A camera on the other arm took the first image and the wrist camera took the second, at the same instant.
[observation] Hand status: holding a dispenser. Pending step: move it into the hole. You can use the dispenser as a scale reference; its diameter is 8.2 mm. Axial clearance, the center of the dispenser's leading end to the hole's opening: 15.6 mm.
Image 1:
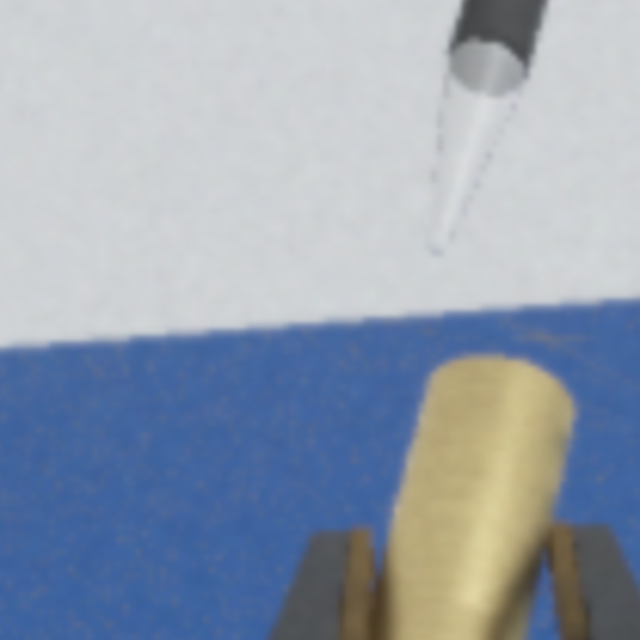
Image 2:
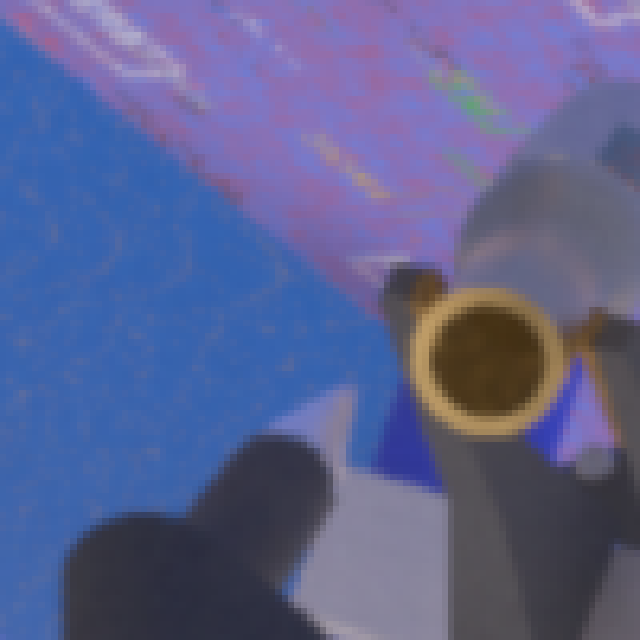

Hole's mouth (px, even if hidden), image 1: (500, 403)
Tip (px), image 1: (435, 251)
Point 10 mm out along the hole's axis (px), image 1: (521, 316)
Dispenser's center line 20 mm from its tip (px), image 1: (479, 94)
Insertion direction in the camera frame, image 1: [-0.21, 0.84, -0.51]
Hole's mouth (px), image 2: (487, 361)
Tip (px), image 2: (345, 394)
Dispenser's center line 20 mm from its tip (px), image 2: (290, 471)
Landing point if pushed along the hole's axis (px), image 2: (382, 349)
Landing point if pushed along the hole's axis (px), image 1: (399, 383)
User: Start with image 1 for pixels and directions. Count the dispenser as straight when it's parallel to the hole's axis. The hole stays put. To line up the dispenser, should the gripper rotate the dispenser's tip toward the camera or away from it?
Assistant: Rotate the tip 2° toward the camera.
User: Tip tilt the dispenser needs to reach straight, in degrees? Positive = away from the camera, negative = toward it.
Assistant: -2°
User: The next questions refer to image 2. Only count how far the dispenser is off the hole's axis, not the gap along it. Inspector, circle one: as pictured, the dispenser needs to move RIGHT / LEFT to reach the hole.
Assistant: Right
